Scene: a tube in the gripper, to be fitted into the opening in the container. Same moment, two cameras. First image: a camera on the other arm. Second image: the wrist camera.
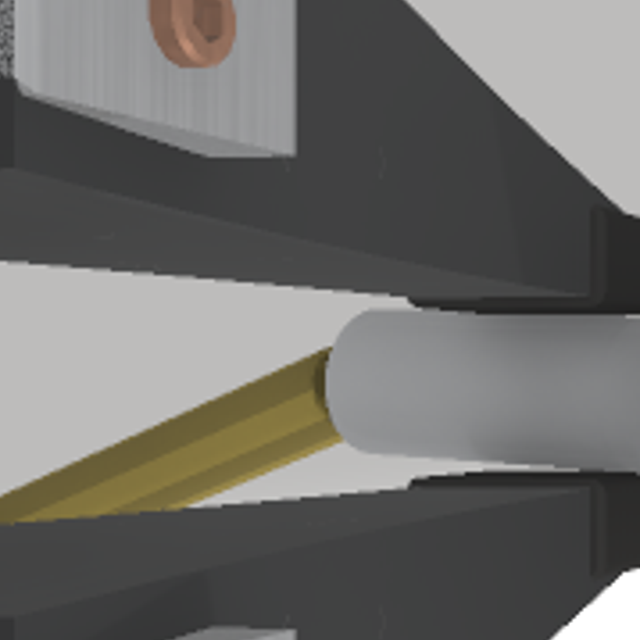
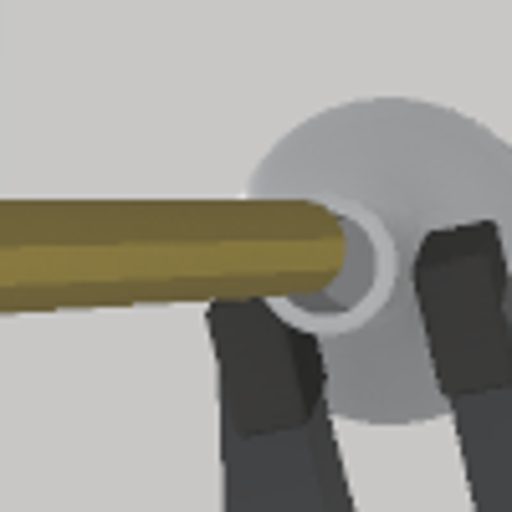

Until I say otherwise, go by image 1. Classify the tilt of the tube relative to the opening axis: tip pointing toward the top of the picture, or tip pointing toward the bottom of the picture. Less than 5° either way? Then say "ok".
up

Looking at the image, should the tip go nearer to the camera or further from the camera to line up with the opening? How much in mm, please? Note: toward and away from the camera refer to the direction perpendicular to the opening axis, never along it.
nearer, 1.9 mm

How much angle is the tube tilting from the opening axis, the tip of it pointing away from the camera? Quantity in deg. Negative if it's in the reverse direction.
-4

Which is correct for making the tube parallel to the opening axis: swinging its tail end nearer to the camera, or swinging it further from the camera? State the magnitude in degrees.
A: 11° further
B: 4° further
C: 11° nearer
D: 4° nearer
D
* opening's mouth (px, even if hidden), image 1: (376, 381)
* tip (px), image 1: (346, 389)
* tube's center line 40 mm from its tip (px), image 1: (90, 501)
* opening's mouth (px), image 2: (325, 263)
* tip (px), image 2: (303, 247)
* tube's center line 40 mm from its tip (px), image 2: (75, 254)
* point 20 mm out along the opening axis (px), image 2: (297, 265)
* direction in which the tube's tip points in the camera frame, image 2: [0.50, 0.00, 0.87]
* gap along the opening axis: 5.5 mm
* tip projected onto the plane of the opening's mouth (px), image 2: (311, 247)
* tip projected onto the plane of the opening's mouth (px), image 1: (390, 392)

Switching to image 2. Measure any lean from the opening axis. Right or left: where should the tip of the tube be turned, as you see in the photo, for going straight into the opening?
left
